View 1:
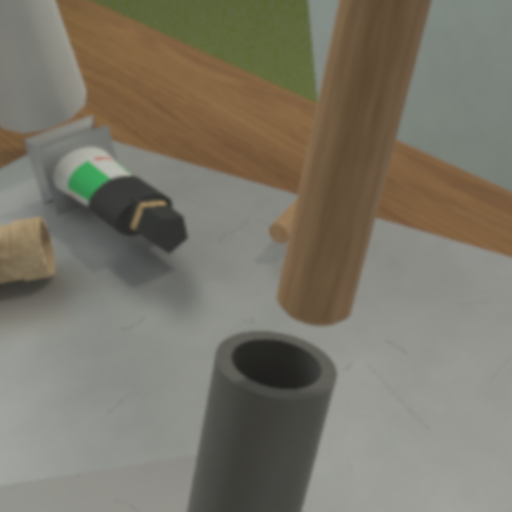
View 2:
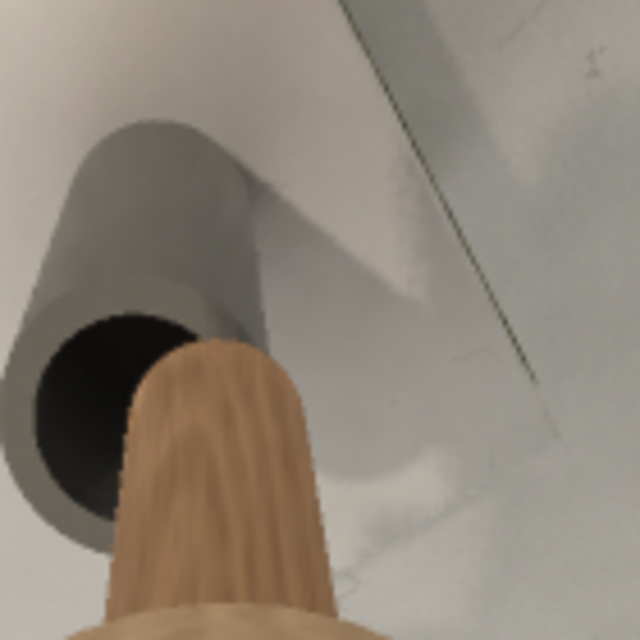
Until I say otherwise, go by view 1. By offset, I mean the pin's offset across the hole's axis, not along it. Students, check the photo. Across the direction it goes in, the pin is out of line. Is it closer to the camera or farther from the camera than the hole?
Closer
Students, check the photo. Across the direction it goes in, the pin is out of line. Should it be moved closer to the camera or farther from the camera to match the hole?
Farther
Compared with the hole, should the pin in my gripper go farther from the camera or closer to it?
It should go farther from the camera.
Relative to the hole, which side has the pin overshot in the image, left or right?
Right
